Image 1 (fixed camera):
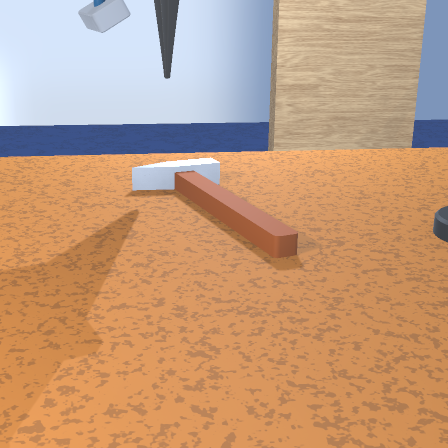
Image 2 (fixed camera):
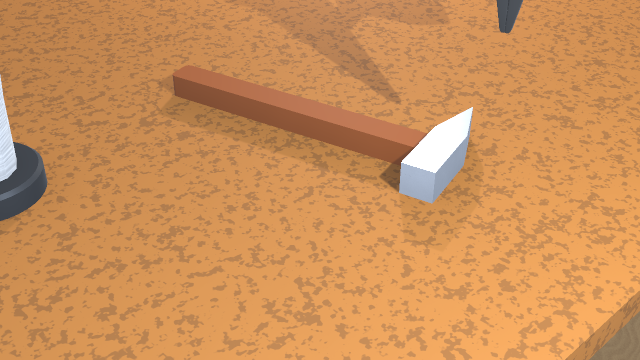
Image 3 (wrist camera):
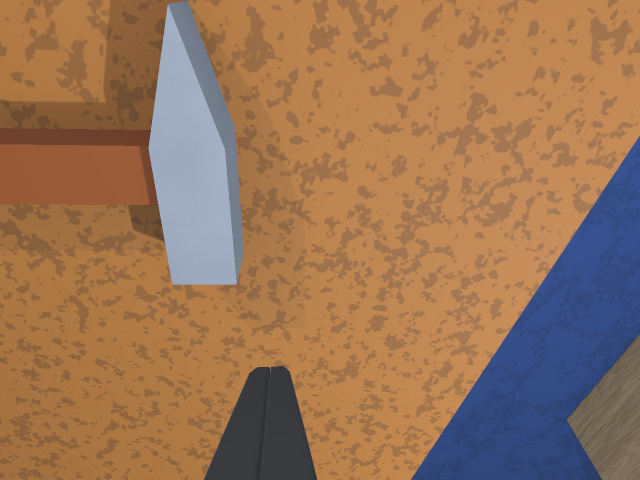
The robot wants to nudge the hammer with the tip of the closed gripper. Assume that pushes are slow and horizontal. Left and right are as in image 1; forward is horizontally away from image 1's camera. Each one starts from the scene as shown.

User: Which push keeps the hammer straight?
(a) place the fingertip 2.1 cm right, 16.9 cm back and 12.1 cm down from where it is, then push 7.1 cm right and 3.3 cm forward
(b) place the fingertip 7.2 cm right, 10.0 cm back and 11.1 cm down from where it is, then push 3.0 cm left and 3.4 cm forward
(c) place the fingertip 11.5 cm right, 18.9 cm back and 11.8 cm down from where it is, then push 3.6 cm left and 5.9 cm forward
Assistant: (c)
